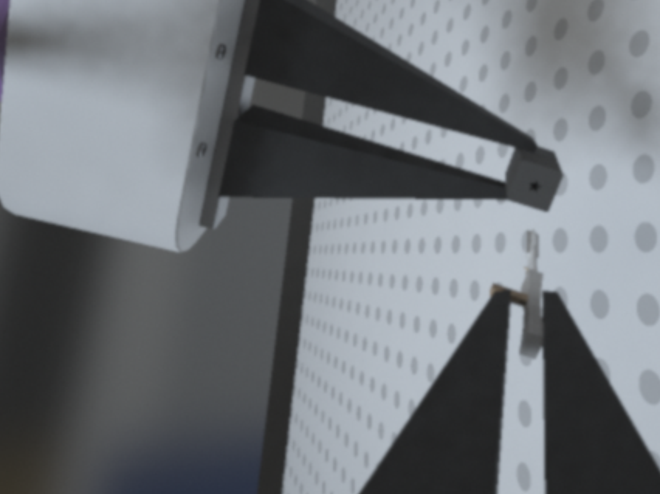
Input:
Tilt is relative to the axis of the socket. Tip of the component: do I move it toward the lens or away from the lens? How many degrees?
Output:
Away from the lens, 2°

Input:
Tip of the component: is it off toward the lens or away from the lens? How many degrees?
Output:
Toward the lens, 2°

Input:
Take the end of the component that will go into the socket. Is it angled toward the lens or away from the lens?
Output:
Toward the lens

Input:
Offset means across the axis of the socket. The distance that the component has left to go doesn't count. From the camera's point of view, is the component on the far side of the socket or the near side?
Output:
The far side

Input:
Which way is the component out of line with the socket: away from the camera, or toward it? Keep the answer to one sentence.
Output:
It is out of line away from the camera.

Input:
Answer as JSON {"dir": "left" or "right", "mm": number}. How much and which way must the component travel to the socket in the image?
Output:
{"dir": "right", "mm": 4.4}

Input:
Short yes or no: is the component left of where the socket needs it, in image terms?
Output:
Yes

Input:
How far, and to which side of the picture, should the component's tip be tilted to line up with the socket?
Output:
5° to the left
